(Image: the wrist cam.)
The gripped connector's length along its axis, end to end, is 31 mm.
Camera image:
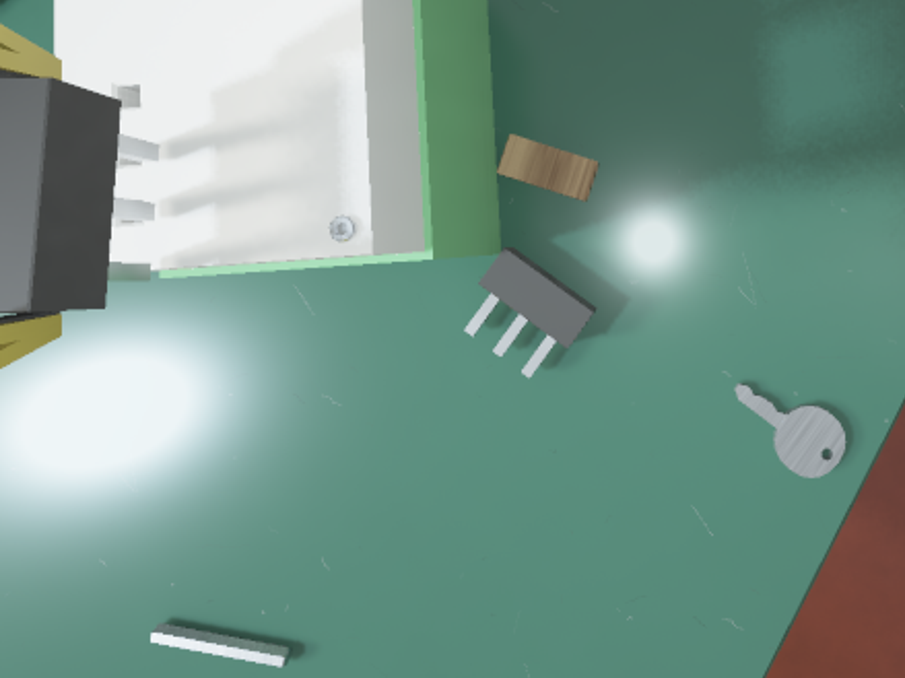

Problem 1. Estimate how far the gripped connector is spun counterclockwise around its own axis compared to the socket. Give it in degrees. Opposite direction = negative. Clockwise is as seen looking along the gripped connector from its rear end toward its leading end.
-3
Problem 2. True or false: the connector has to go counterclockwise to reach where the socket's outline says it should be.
True.
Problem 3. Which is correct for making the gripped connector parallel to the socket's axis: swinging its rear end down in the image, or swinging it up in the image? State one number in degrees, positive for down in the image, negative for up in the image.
3
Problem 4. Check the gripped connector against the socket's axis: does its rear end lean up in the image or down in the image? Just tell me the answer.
Up
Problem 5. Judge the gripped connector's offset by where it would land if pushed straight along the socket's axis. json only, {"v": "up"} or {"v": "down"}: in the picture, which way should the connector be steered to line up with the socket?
{"v": "up"}
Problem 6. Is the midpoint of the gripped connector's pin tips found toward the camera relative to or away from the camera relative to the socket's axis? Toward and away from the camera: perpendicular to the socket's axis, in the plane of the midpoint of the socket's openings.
Toward
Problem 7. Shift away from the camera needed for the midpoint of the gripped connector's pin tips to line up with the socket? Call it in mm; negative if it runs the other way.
7.6
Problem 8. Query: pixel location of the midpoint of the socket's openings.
(127, 153)
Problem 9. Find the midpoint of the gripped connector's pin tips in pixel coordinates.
(145, 212)
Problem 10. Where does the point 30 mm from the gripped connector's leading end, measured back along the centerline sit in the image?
(5, 193)
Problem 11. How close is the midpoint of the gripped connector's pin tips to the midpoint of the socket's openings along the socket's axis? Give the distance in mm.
2.7 mm
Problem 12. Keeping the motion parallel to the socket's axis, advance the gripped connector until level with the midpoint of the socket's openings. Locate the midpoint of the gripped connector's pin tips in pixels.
(155, 212)
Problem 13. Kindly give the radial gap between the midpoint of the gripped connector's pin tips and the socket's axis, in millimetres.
13.7 mm
